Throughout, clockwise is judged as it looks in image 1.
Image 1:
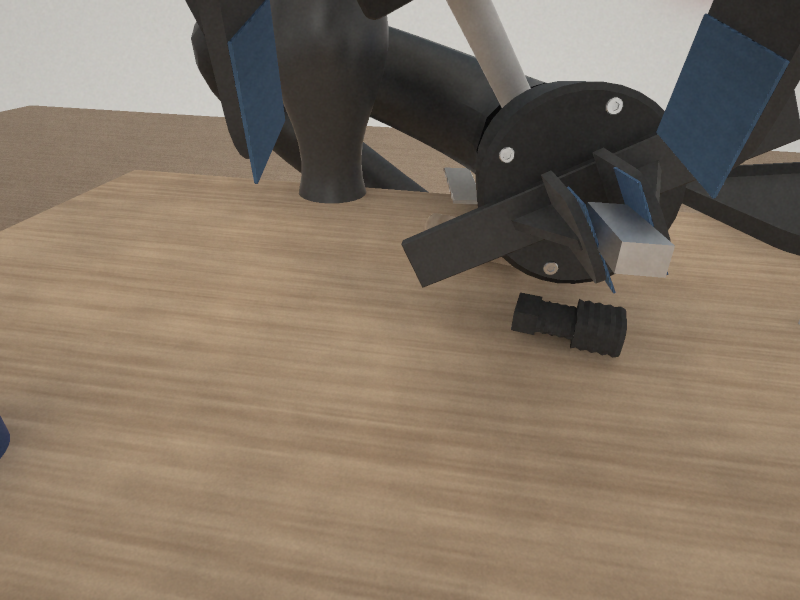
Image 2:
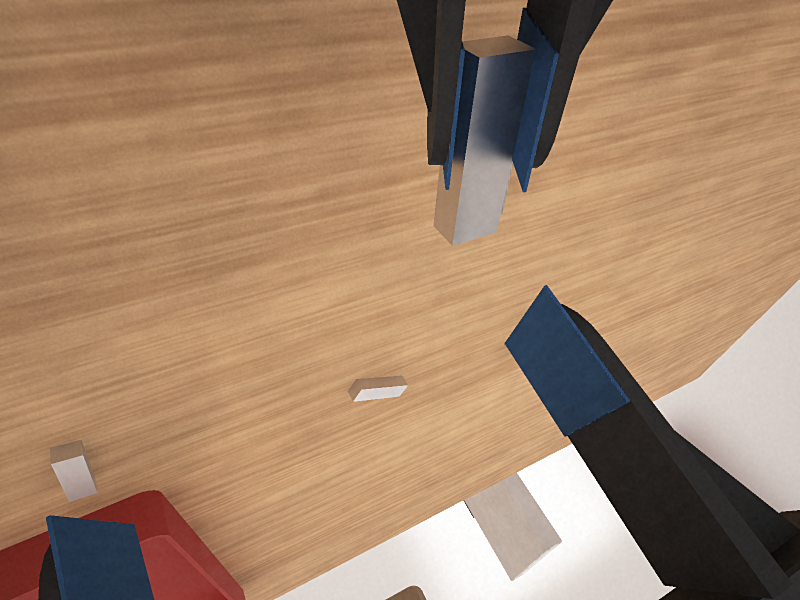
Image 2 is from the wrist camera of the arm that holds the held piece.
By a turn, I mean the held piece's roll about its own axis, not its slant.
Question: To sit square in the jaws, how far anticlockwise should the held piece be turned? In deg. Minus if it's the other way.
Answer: 28
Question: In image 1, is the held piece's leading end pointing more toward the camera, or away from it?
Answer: Toward
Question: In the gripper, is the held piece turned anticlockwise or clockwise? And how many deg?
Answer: Clockwise, 28°
